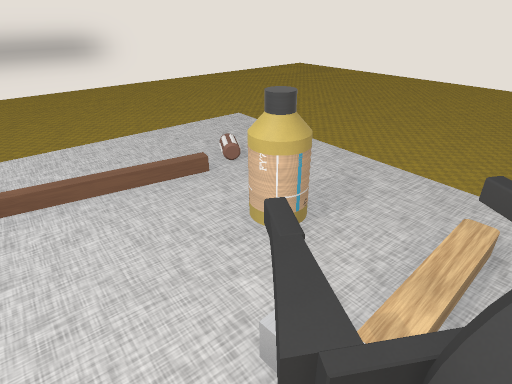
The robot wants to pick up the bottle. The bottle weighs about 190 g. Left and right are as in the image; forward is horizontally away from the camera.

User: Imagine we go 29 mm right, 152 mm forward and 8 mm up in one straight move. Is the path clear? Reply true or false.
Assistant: true
